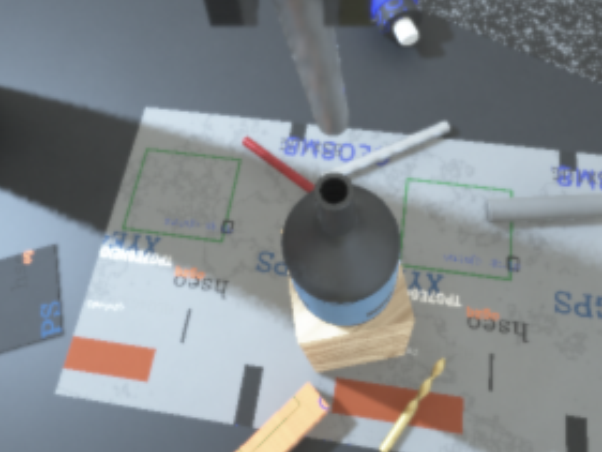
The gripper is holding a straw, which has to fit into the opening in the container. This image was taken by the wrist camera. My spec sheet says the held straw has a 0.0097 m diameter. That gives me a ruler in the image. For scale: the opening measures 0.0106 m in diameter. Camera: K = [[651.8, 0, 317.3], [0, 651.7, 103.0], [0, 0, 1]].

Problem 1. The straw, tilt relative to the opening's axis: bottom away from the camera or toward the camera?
Away
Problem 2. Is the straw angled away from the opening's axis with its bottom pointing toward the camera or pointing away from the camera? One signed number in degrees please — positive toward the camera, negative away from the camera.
-12
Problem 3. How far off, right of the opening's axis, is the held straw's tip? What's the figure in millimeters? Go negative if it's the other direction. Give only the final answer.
2.5
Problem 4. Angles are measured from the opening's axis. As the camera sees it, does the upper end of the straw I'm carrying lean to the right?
No
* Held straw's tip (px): [332, 120]
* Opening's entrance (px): [333, 190]
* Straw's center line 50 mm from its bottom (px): [316, 58]
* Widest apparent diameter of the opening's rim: 29 px
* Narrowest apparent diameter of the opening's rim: 27 px
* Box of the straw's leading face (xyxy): [316, 104, 349, 136]
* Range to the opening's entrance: 24.1 cm
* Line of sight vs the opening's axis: 22 degrees
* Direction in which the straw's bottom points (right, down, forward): [0.09, 0.29, 0.95]
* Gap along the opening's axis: 55.4 mm
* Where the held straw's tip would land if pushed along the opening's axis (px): [340, 190]
